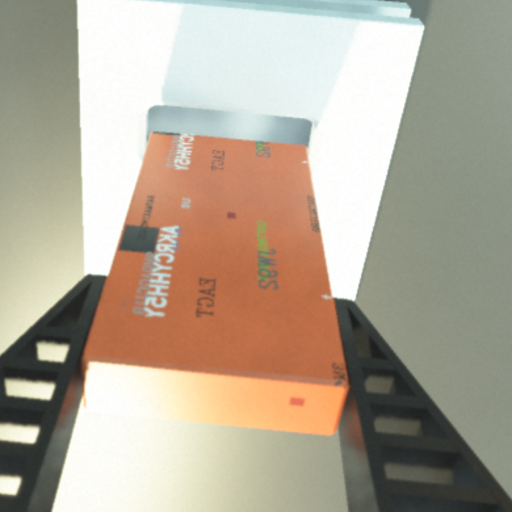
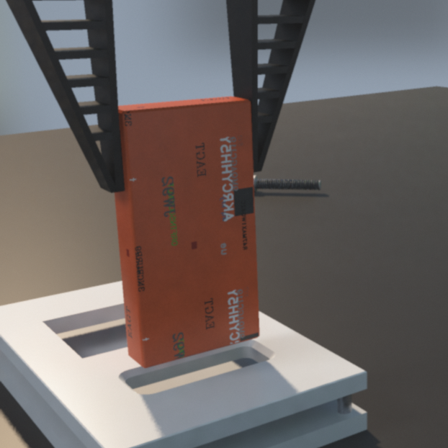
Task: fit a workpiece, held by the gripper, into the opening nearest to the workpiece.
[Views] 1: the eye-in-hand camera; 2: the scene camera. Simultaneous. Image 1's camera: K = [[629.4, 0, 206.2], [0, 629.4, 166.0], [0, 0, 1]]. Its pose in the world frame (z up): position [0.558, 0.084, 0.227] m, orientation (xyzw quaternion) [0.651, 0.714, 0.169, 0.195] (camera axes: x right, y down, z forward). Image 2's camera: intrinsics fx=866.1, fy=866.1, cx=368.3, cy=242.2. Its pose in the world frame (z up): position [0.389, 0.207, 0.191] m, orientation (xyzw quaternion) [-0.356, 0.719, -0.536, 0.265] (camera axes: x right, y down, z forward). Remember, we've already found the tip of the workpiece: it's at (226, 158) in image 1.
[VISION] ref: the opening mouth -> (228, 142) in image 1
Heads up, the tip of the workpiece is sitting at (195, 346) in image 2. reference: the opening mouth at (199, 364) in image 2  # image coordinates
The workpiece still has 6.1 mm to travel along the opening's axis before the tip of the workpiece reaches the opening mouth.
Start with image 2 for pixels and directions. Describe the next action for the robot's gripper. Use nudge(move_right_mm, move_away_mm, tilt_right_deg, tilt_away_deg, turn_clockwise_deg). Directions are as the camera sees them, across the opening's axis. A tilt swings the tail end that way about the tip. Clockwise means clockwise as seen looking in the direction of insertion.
nudge(0.7, -1.5, 0, 0, 0)
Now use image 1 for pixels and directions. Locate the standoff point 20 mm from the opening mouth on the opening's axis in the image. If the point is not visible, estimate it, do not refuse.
(225, 178)
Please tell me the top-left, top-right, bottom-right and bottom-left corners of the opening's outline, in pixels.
(145, 106), (316, 122), (306, 177), (143, 161)
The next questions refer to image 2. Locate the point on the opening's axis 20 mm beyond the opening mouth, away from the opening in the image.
(195, 310)
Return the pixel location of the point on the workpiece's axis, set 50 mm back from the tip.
(187, 205)
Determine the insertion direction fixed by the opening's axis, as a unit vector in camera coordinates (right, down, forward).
[0.00, 0.96, 0.29]
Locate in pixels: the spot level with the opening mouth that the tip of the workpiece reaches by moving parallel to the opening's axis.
(196, 363)
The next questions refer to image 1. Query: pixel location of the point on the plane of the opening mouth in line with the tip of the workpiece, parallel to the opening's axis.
(227, 147)
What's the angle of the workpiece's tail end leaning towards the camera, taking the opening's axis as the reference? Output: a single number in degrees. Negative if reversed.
0.0
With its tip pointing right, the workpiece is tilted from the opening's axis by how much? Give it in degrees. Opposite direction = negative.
0.0
